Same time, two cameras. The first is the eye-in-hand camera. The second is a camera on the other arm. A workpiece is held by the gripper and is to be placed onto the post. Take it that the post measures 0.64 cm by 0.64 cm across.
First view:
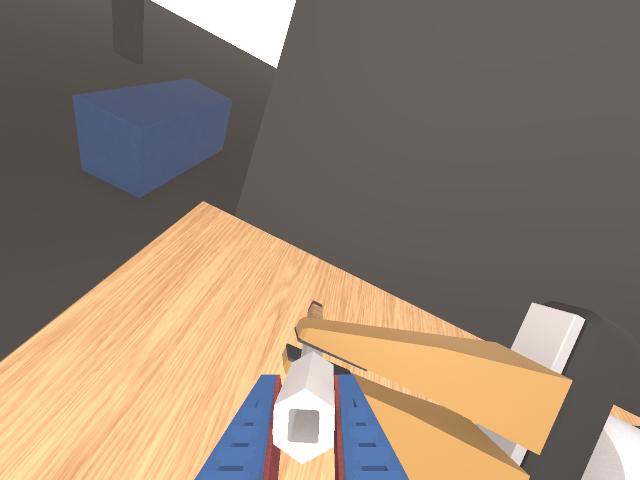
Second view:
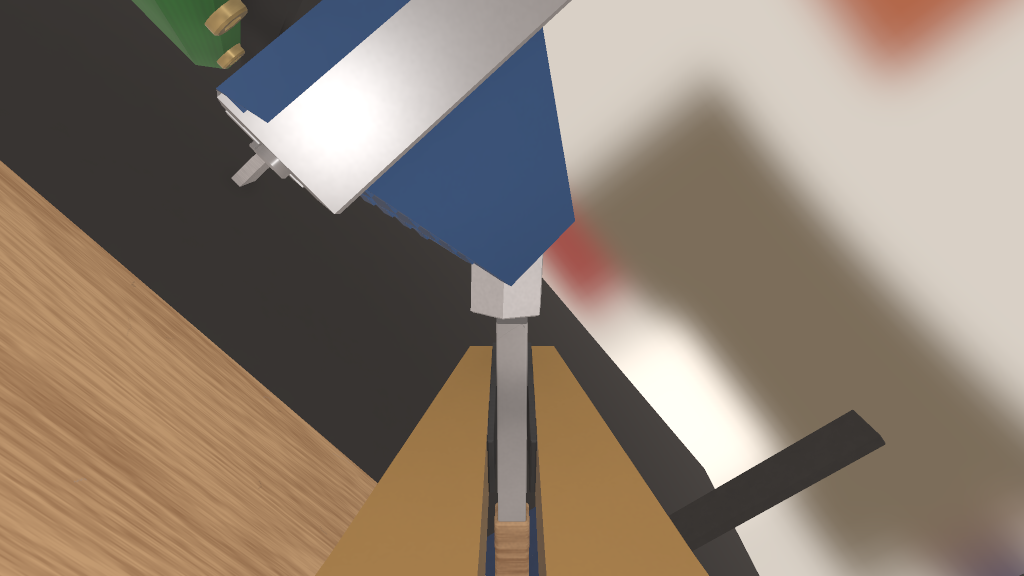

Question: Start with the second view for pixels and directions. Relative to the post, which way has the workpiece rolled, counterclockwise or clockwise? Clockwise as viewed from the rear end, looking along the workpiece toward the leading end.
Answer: counterclockwise

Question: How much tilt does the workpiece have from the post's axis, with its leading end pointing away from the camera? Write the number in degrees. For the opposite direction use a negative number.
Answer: -3

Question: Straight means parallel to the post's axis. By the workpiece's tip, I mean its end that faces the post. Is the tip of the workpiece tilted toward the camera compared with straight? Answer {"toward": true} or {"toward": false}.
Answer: {"toward": true}

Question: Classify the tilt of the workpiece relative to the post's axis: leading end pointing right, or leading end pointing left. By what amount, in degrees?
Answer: left, 2 deg

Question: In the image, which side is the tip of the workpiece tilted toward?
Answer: Left

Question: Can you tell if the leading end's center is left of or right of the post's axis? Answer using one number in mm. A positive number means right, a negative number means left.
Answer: -1.1

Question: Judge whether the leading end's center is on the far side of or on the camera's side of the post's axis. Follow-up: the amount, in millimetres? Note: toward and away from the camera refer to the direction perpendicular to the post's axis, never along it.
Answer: camera's side, 1.3 mm

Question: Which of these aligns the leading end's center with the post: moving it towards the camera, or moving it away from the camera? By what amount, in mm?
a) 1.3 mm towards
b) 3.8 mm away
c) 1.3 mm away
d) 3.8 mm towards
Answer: c
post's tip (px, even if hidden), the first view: (310, 367)
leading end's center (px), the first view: (312, 375)
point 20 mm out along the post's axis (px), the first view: (307, 398)
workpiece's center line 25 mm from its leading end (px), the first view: (305, 415)
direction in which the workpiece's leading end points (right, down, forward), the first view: [0.04, 0.12, 0.99]
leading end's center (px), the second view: (506, 309)
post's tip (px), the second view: (512, 318)
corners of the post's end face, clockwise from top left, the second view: (496, 313), (527, 313), (527, 323), (496, 323)
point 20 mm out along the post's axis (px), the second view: (512, 221)
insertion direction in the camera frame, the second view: [0.00, 0.96, 0.28]
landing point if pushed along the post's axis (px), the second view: (506, 320)
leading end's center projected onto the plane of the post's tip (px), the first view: (312, 372)

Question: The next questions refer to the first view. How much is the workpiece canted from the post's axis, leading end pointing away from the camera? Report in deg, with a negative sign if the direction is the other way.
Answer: 3

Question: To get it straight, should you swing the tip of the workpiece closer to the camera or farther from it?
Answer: closer
